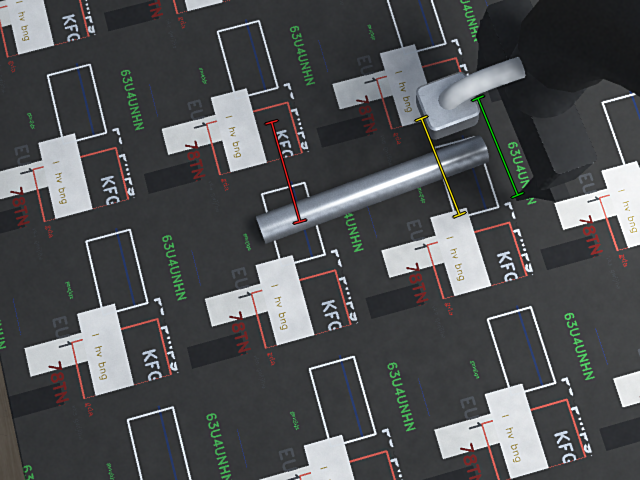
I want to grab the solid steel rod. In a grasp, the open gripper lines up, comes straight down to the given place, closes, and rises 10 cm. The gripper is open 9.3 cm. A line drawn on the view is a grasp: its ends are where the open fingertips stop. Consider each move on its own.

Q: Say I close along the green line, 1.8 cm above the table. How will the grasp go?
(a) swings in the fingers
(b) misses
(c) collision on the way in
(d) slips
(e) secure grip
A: b

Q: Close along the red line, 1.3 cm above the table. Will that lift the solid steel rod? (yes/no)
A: no
